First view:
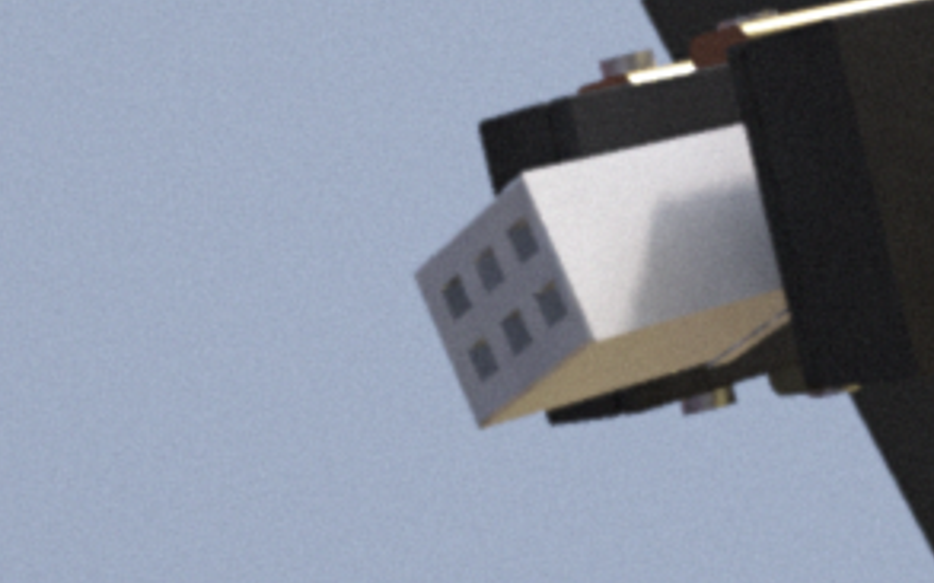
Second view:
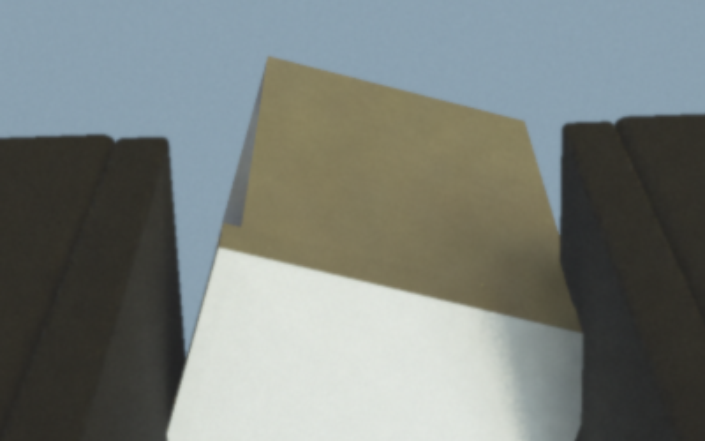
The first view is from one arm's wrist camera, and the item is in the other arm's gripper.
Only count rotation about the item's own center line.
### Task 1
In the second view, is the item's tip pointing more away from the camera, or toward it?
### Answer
Away

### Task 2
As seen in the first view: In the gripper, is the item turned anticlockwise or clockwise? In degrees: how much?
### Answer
Anticlockwise, 17°
